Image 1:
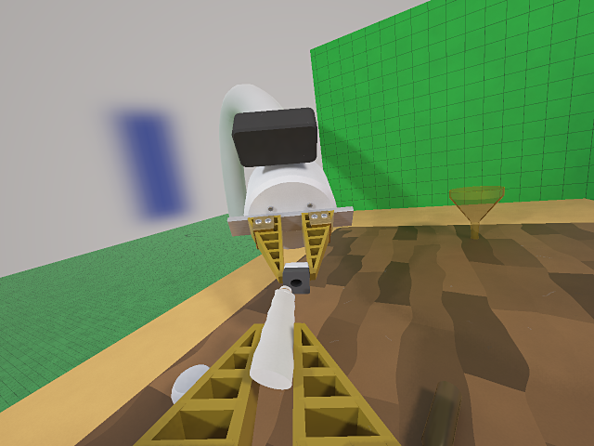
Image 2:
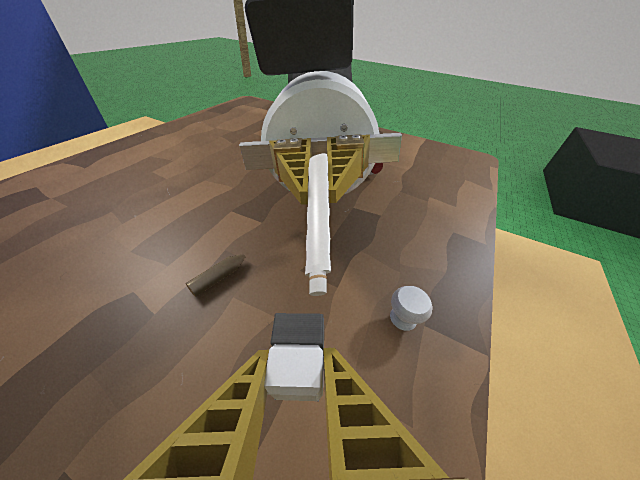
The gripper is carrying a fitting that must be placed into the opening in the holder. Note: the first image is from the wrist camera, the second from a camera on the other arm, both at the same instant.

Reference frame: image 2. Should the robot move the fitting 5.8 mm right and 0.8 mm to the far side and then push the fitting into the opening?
Not yet. That move goes the wrong way. Tilt the fitting's rear end 2° right and 7° to the far side, pivoting on its tip. Turn it 20° counterclockwise, as seen from its rear end. Shift the fitting 5.8 mm left and 0.8 mm to the far side. Then guide it straight in.
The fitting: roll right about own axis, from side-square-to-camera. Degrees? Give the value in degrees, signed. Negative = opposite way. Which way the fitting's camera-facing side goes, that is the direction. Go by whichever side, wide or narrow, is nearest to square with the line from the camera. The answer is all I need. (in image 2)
-23
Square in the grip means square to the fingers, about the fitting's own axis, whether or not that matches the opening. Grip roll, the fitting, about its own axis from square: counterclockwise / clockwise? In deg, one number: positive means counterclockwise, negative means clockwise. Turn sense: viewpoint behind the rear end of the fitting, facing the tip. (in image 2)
-18
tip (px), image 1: [285, 289]
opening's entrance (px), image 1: [296, 283]
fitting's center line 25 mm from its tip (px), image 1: [283, 303]
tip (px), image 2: [317, 293]
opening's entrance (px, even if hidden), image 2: [300, 321]
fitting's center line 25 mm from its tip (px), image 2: [317, 240]
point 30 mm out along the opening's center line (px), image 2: [306, 255]
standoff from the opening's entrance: 11.3 mm
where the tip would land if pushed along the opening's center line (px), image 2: [316, 321]
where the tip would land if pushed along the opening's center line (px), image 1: [287, 283]
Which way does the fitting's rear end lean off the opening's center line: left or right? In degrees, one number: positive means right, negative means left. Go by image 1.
+1
